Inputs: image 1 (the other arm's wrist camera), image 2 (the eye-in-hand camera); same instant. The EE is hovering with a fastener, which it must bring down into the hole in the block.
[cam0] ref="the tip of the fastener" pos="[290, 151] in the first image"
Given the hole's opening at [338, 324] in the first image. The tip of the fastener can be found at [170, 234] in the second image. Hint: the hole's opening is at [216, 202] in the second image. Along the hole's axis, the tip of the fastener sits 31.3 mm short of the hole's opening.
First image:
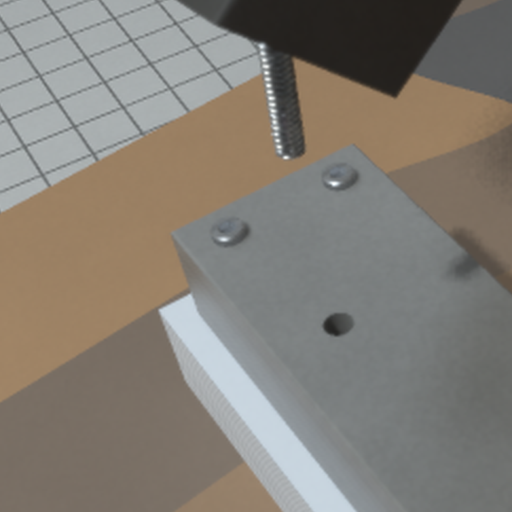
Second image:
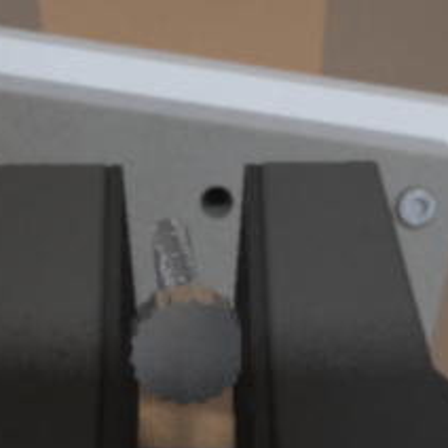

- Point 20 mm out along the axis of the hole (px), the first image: [309, 195]
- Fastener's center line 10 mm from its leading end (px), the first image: [275, 56]
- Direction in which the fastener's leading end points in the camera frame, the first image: [0.00, 0.74, 0.67]
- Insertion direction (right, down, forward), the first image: [0.04, 0.67, 0.75]
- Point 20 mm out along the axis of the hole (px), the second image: [226, 247]
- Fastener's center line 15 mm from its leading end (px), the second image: [181, 307]
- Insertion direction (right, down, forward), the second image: [-0.02, -0.37, 0.93]
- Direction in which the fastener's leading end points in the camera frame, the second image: [-0.07, -0.46, 0.89]
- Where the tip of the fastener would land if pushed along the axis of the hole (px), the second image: [169, 165]
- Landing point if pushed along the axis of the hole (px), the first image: [340, 366]

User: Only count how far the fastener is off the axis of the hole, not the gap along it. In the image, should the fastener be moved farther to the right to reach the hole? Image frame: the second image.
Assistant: Yes

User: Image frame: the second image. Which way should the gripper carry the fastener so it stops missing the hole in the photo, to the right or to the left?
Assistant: It should carry it to the right.

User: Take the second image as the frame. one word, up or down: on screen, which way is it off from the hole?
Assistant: up

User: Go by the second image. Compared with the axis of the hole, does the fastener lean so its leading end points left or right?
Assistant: Left

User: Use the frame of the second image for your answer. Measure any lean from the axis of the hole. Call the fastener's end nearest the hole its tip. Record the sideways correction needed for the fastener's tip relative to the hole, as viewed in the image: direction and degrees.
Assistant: Right, 3°

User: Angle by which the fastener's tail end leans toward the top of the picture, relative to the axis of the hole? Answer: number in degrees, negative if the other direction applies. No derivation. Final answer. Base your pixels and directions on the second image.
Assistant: -6

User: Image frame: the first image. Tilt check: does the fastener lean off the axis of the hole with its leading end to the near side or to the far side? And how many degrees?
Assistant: 5 deg to the near side

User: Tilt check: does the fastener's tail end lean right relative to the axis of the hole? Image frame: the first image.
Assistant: Yes

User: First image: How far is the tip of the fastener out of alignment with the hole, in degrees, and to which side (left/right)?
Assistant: 3 degrees, left

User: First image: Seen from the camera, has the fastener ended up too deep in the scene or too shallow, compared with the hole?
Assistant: Too shallow

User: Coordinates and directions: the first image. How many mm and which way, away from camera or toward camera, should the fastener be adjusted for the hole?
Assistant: 6.4 mm away from the camera.
